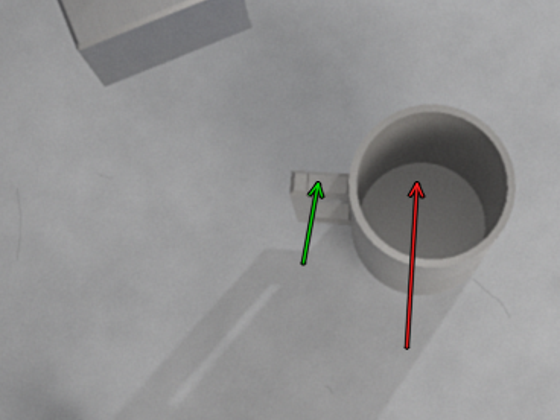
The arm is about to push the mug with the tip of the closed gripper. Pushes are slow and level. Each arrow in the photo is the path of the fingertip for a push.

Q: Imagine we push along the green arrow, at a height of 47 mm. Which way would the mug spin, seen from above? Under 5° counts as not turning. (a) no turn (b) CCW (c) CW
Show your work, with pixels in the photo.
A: The push goes from (303, 263) to (318, 183).
In the photo, it goes mostly up.
The center of mass is at (412, 209).
The push's line passes left of the center of mass.
Pushing up, left of the center of mass, turns it clockwise.
Answer: c
